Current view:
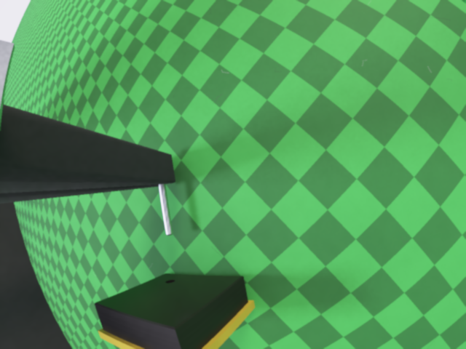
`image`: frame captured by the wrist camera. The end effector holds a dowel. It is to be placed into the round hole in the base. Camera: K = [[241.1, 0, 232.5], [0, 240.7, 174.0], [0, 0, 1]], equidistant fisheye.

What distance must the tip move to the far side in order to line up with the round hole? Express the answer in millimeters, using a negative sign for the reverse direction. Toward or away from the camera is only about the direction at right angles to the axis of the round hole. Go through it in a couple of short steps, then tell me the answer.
Tip at (169, 235), round hole at (170, 281)
Gap along the axis ≈ 26.6 mm
Pushed straight in, it lands at (179, 279)
Its miss has a component of 0.5 px to the far side
Scale that way ≈ 0.49 px/mm
Offset = 0.5 / 0.49 = 1.0 mm
So: -1.0
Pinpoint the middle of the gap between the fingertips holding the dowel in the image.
(166, 170)
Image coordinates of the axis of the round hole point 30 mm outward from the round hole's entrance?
(159, 230)
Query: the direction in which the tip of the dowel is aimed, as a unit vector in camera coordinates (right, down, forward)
[0.16, 0.98, -0.08]
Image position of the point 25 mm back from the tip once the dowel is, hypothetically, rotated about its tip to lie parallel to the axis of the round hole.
(162, 191)
